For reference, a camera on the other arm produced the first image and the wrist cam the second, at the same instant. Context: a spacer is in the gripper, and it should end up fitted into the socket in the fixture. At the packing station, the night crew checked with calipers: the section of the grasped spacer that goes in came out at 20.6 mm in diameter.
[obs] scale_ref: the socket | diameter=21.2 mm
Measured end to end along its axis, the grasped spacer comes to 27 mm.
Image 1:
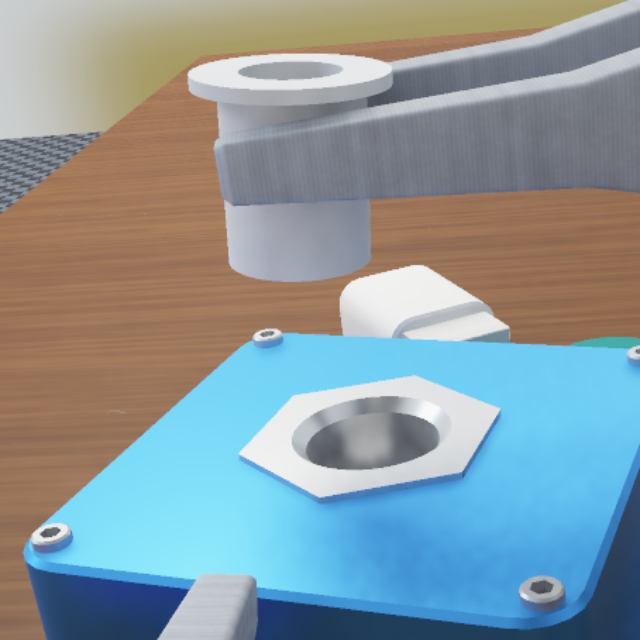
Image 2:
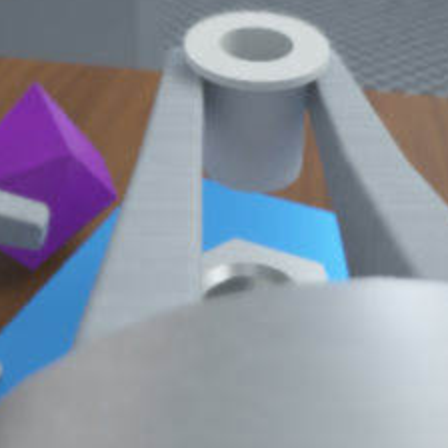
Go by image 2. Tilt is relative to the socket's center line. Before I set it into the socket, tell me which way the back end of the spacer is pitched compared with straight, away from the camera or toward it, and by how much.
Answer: Toward the camera by 5°

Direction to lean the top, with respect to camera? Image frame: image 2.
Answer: Away from the camera.

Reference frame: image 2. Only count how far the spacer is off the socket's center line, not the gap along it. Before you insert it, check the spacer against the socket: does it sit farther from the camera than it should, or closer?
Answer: Farther

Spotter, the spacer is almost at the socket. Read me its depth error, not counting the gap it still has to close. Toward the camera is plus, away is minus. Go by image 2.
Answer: -7 mm
